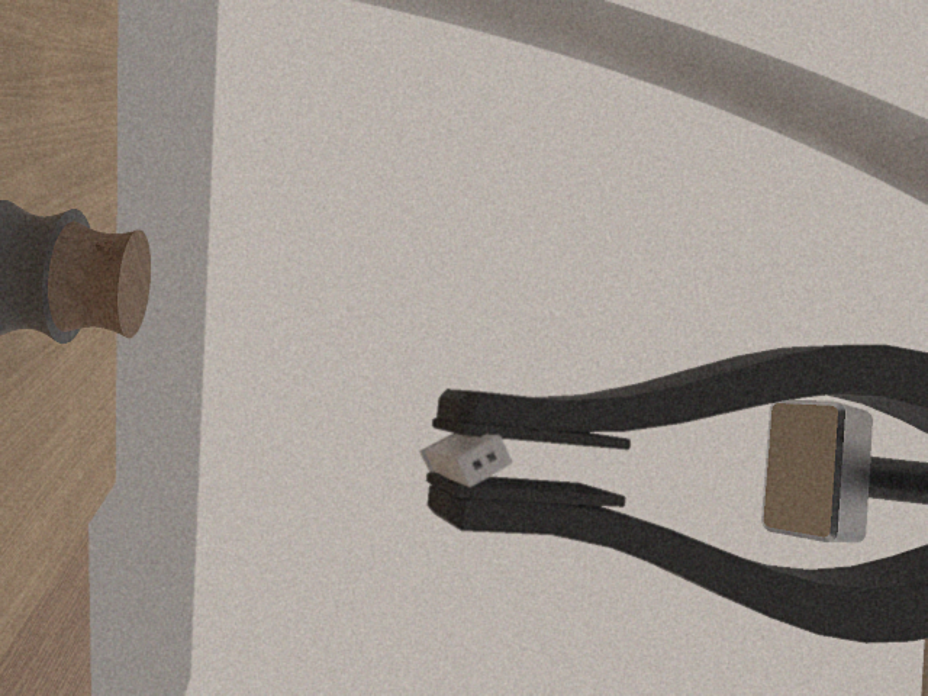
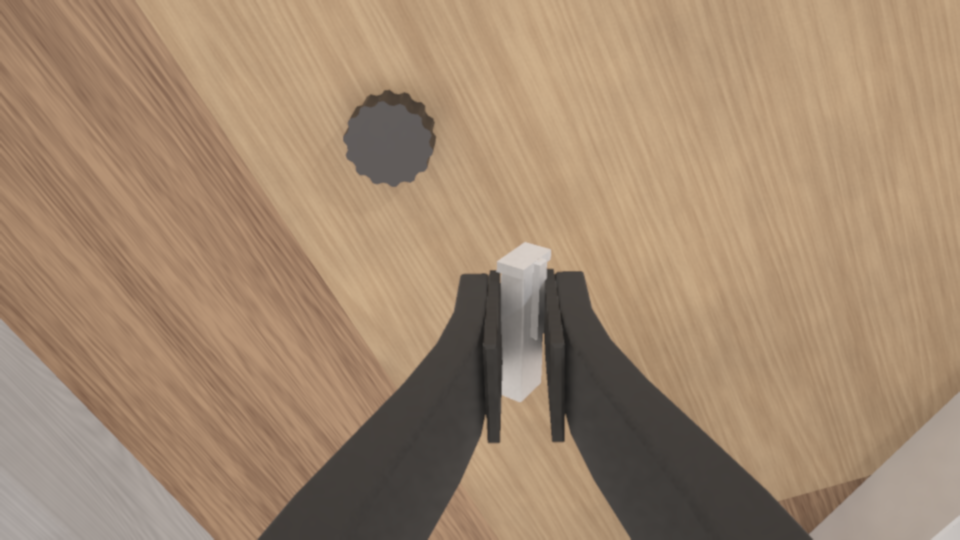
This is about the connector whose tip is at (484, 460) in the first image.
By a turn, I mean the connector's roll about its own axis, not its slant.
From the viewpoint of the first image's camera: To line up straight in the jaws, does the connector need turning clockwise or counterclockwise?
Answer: clockwise

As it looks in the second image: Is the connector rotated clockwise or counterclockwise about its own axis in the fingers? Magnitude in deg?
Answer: clockwise, 32°
